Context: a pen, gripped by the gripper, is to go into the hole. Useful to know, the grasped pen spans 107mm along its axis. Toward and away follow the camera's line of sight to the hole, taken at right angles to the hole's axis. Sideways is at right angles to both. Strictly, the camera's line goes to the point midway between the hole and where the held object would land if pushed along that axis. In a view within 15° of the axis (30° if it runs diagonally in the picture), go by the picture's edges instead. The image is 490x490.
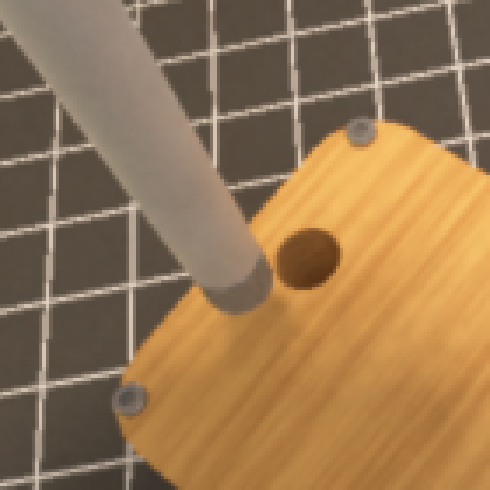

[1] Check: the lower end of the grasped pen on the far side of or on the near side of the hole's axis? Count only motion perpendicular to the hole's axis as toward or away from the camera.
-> Near side
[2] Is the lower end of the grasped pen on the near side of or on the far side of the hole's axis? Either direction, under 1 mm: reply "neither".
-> Near side
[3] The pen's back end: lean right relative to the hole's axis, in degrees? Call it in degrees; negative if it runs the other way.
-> 5
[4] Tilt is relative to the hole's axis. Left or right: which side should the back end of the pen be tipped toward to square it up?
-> Left
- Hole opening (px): [307, 258]
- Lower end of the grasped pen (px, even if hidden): [240, 284]
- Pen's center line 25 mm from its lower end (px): [192, 210]
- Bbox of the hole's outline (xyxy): [274, 227, 340, 290]
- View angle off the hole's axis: 31 degrees
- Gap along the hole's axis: 11.2 mm
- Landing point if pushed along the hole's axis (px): [266, 311]
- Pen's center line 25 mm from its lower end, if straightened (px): [171, 211]
